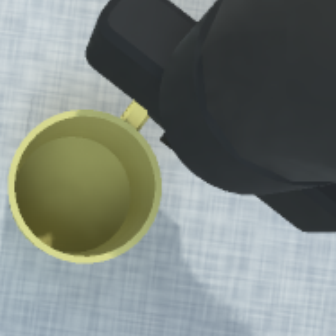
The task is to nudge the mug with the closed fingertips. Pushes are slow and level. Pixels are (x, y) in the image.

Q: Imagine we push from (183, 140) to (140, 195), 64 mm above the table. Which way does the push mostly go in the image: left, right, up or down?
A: down

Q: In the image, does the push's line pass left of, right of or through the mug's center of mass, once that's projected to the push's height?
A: Right of it

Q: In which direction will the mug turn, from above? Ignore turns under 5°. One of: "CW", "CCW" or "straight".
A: CW
